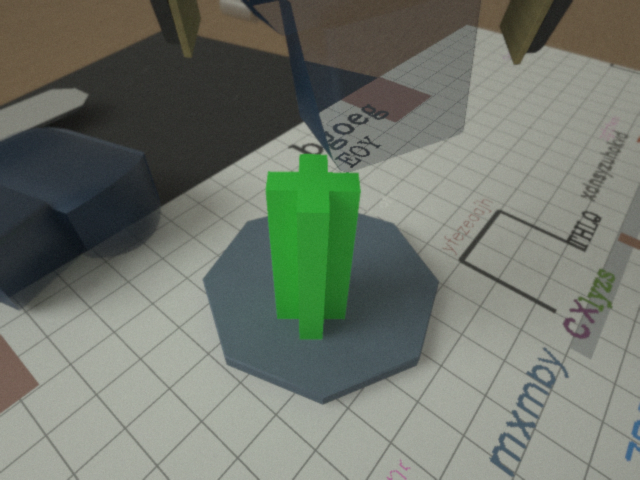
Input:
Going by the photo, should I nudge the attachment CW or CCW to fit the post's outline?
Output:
Nudge it 20° CW.

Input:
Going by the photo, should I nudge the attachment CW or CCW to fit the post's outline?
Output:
Nudge it 20° CW.

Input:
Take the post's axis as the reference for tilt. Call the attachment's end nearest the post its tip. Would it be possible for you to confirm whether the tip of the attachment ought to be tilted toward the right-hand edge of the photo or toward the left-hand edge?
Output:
It ought to be tilted toward the left-hand edge.

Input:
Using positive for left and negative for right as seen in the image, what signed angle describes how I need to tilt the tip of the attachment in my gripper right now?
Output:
9°

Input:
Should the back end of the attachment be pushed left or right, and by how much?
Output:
Right, 9°

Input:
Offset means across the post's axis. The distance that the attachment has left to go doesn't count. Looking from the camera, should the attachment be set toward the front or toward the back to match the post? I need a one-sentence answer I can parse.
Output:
It should be set toward the front.

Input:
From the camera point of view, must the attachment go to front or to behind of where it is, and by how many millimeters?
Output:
To front, 4.8 mm

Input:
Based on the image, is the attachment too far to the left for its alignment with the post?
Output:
No

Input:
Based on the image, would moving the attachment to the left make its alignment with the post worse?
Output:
No

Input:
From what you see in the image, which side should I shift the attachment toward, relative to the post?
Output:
The left
